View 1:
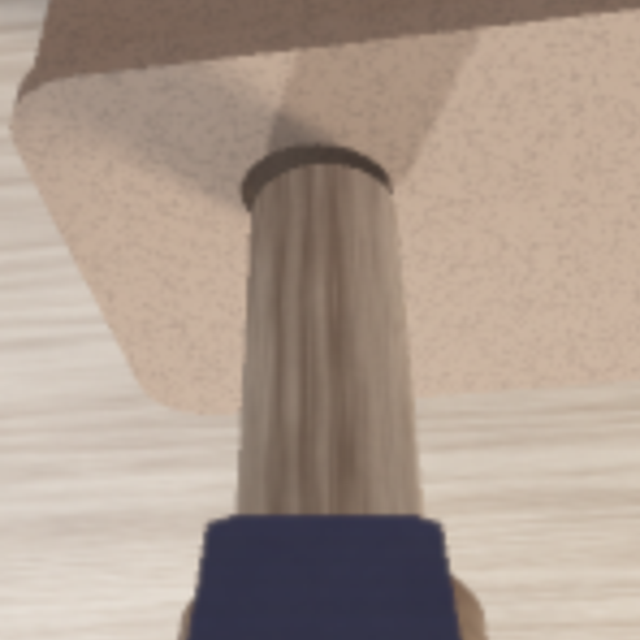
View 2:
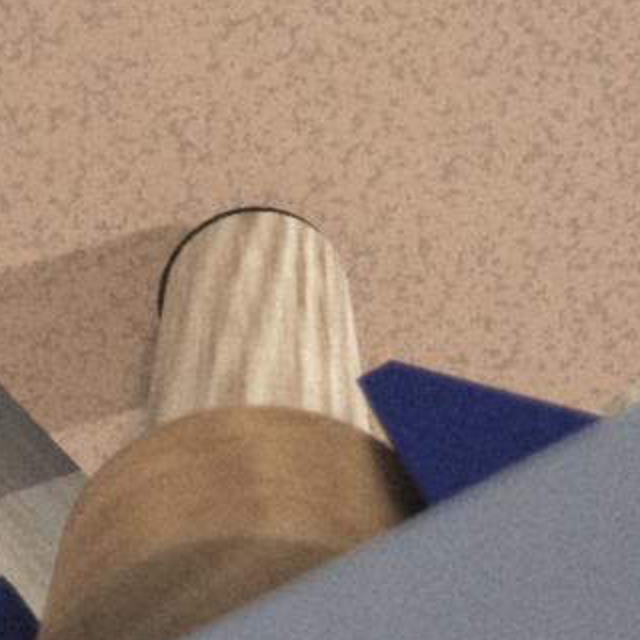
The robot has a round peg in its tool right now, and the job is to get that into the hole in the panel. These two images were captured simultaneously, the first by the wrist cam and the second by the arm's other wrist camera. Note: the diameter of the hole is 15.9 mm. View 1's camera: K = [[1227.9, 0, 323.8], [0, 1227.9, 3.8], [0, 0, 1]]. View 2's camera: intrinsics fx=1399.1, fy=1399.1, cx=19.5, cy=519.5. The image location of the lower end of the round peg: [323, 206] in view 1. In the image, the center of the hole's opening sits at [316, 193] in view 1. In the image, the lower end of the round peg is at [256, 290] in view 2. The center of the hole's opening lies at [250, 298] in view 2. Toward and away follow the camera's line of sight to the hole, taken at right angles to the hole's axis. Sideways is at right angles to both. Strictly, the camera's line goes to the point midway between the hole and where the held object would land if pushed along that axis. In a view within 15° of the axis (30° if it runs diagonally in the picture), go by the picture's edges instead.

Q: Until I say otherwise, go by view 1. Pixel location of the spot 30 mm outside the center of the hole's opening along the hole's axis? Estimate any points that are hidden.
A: [314, 469]
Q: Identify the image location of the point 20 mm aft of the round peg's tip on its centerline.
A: [326, 358]
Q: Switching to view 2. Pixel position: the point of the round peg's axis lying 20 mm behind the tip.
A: [255, 391]
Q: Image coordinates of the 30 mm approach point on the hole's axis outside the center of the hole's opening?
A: [316, 435]
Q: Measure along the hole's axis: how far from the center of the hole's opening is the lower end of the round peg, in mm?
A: 1.1 mm
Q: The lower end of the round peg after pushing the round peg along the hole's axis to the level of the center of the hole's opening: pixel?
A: [254, 286]
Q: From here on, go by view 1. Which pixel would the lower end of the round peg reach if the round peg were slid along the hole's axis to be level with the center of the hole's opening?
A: [323, 198]
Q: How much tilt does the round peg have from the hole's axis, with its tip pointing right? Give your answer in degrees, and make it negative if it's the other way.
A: -0.8
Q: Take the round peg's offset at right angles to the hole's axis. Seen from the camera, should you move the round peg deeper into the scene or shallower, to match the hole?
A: Shallower
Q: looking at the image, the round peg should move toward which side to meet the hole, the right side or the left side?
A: the left side
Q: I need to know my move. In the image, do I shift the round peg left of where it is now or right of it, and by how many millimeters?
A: Left of it, 0.8 mm
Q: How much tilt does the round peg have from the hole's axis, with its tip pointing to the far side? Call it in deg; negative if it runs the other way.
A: 9.4
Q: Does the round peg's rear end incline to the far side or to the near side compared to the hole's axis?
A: Near side
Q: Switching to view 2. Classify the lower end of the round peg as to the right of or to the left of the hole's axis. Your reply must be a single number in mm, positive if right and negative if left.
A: 0.7
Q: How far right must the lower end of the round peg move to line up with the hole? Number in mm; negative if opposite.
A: -0.7
